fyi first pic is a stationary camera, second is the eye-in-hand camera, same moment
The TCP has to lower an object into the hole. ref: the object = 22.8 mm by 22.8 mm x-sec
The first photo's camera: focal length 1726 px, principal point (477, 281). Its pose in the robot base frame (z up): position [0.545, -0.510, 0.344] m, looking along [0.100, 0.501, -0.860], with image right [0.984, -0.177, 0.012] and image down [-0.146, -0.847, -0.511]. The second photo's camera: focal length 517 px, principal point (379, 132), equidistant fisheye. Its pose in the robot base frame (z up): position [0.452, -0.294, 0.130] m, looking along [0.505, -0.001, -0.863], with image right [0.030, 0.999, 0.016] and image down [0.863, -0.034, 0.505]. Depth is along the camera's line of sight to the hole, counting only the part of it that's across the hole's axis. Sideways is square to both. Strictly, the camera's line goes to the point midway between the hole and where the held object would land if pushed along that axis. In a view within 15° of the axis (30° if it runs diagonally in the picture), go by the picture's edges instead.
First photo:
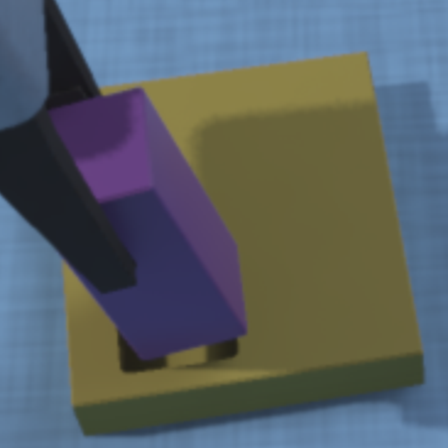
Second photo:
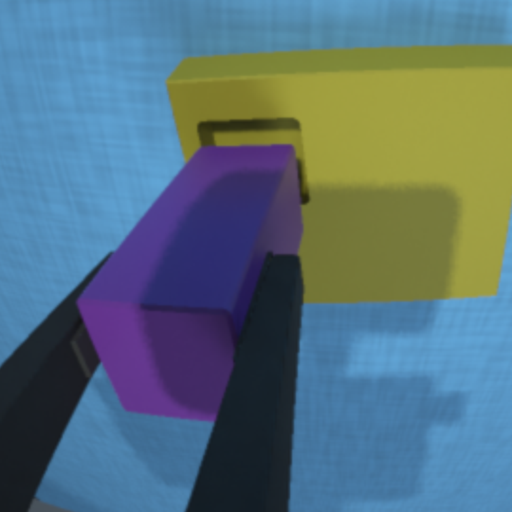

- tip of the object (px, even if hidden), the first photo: (190, 301)
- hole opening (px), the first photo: (175, 315)
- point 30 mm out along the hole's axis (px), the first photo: (153, 238)
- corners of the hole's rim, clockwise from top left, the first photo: (112, 274), (227, 257), (240, 357), (120, 375)
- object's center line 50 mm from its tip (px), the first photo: (102, 174)
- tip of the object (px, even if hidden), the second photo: (251, 190)
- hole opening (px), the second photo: (254, 164)
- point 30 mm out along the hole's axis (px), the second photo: (226, 252)
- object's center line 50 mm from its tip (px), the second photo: (183, 333)
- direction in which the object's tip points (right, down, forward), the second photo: [-0.01, -0.33, 0.94]
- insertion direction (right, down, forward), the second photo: [-0.02, -0.50, 0.86]
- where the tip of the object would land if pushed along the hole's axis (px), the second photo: (255, 177)
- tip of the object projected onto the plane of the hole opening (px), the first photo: (193, 313)
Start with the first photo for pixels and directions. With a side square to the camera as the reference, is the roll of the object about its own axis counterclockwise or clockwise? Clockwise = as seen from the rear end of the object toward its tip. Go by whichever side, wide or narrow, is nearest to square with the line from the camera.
clockwise
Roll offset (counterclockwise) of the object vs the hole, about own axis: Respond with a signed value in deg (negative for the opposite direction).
0.0
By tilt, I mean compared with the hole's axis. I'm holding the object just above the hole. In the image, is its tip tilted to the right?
Yes
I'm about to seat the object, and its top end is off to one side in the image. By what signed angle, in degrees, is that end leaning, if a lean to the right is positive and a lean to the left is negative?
-10.8°
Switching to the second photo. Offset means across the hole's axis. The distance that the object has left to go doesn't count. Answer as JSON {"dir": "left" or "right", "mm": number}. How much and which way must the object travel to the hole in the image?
{"dir": "left", "mm": 1.2}
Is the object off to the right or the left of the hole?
It's off to the right.
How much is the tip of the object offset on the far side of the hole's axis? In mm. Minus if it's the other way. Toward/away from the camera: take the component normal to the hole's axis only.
3.6
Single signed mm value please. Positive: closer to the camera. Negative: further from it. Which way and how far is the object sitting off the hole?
-3.6
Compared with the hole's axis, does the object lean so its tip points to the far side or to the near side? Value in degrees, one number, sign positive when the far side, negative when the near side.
9.9
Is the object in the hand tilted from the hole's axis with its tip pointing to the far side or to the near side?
far side
